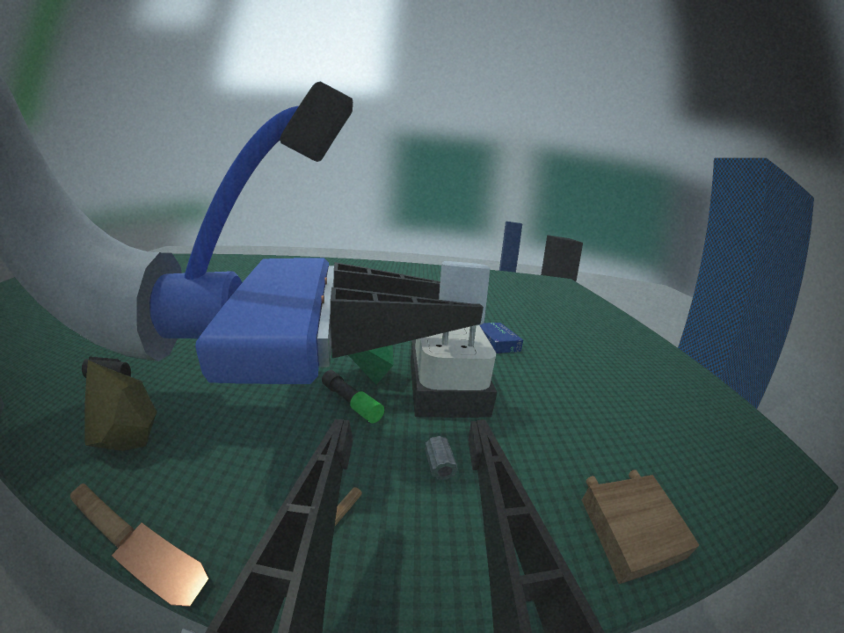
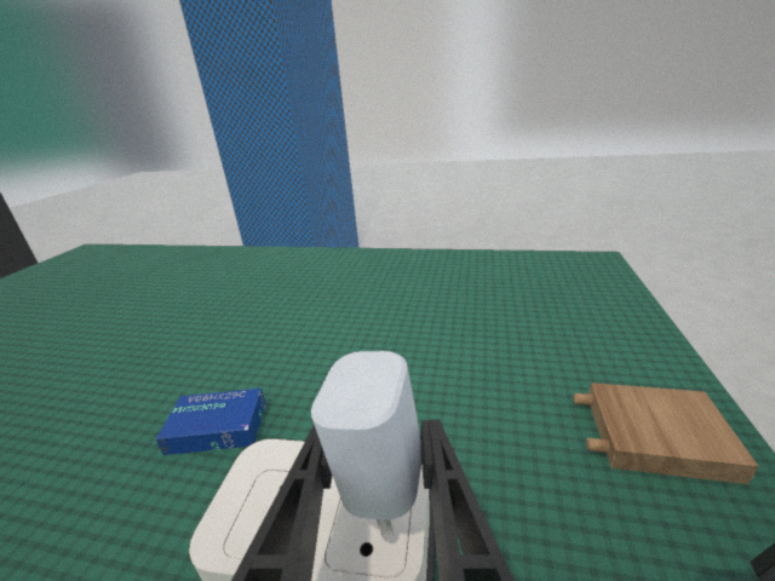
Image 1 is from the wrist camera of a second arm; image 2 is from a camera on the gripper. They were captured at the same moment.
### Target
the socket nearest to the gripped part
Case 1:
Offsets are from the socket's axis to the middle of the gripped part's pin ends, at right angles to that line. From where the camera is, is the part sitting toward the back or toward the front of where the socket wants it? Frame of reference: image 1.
front
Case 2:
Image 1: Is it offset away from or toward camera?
Toward
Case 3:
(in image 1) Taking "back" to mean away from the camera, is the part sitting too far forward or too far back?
too far forward
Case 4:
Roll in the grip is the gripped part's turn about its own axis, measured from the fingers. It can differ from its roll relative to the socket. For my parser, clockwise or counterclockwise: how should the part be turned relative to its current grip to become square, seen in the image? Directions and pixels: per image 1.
counterclockwise
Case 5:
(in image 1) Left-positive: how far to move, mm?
4.4 mm
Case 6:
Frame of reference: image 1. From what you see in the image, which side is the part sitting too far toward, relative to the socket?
The right
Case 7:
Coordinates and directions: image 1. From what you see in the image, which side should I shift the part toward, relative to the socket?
The left
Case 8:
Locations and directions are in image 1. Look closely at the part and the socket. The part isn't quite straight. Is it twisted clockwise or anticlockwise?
clockwise
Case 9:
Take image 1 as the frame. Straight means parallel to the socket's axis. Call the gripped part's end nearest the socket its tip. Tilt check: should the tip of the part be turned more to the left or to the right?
left
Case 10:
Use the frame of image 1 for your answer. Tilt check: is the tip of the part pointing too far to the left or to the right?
right
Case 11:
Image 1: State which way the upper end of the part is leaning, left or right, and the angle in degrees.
Left, 2 degrees
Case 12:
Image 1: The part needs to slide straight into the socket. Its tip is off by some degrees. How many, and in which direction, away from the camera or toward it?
6 degrees, toward the camera.
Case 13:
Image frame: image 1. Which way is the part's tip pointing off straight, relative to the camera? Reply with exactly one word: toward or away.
toward
